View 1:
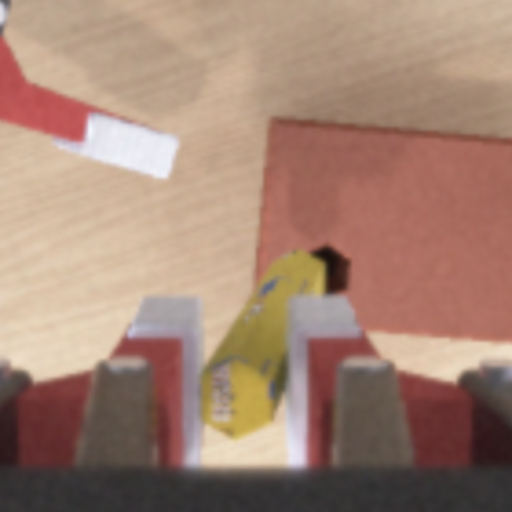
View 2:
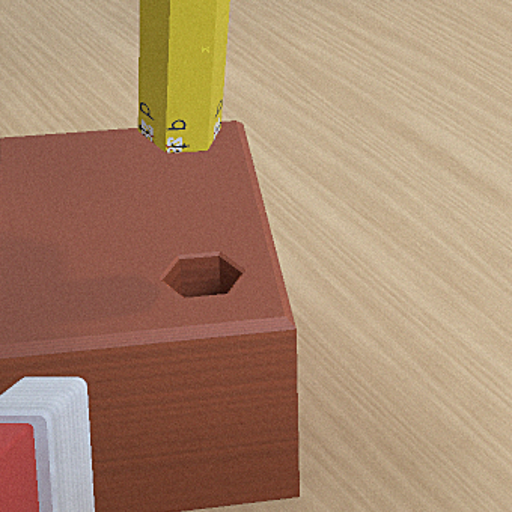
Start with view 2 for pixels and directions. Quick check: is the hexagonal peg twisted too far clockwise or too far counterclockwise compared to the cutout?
counterclockwise
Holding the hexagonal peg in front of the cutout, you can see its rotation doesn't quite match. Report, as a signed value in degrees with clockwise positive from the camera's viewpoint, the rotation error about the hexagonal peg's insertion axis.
-5.0 degrees
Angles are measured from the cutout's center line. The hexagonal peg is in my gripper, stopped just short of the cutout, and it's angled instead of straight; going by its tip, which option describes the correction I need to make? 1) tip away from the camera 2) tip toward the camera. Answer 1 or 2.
2
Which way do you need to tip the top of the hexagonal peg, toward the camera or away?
away
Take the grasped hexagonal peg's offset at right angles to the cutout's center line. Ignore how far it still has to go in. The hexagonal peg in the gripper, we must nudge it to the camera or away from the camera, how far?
Away from the camera, 8.1 mm.
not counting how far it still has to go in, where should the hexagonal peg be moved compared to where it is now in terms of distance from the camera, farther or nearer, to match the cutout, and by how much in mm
farther, 8.1 mm
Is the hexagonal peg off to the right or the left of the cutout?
It's off to the left.
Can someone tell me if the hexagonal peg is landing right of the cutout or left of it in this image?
It's landing left of it.
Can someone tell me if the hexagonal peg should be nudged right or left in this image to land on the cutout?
It should be nudged right.
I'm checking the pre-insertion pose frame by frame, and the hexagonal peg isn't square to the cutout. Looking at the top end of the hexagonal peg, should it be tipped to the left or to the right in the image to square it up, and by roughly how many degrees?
To the left, about 6.0°
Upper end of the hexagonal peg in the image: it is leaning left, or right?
right
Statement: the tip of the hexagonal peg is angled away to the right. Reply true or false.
false
